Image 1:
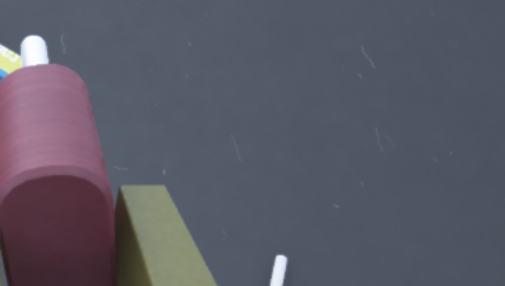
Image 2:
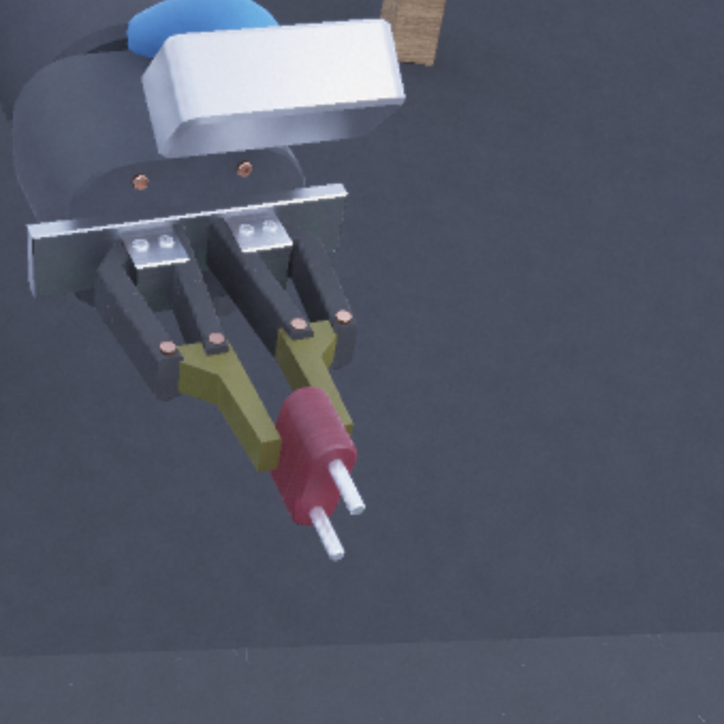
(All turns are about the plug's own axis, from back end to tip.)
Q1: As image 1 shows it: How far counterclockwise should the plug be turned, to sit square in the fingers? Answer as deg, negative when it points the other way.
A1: -10
